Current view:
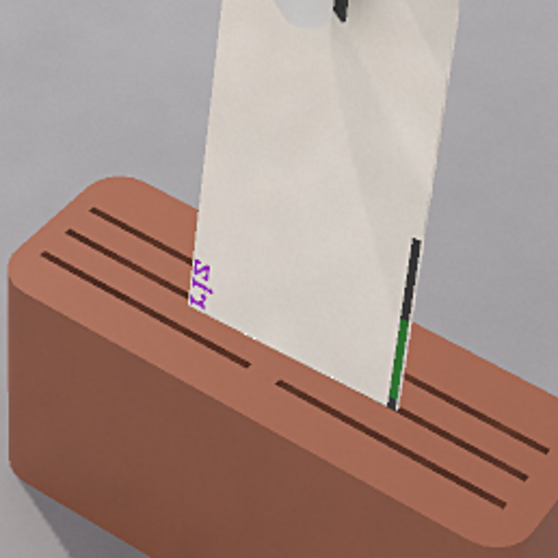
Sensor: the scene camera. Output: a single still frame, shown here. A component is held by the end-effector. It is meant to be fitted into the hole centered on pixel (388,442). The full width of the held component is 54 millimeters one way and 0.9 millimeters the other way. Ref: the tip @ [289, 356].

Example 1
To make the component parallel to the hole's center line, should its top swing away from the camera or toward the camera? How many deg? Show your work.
Tip at [289, 356]
50 mm back along its center line: [320, 119]
If it were straight, that would be at [310, 167]
The difference has a component of 61.2 px away from the camera
At about 3.61 px/mm, that's 61.2 / 3.61 = 17.0 mm
Its top leans asin(17.0 / 50) = 20° that way, so its tip points toward the camera
=> Toward, 20°
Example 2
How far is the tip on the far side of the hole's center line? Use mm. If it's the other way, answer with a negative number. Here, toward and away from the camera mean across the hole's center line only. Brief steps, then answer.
Tip at [289, 356], hole at [388, 442]
Gap along the axis ≈ 26.9 mm
Pushed straight in, it lands at [279, 446]
Its miss has a component of 19.3 px toward the camera
Scale that way ≈ 3.72 px/mm
Offset = 19.3 / 3.72 = 5.2 mm
=> -5.2
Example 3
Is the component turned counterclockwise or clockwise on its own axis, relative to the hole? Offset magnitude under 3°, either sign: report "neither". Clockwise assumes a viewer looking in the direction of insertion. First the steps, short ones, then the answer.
Across its tip, its midline runs from [194, 307] to [391, 407]
Matched to the hole, that would run from [181, 313] to [403, 400]
So it's rolled about 9° clockwise
=> Clockwise
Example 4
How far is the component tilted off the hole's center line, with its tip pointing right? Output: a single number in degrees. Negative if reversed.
0
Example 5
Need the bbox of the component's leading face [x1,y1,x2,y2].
[192, 307, 392, 408]
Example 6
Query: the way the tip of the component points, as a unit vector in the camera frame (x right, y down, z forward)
[-0.11, 0.92, 0.38]
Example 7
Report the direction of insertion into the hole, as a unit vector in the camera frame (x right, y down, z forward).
[-0.07, 0.74, 0.67]
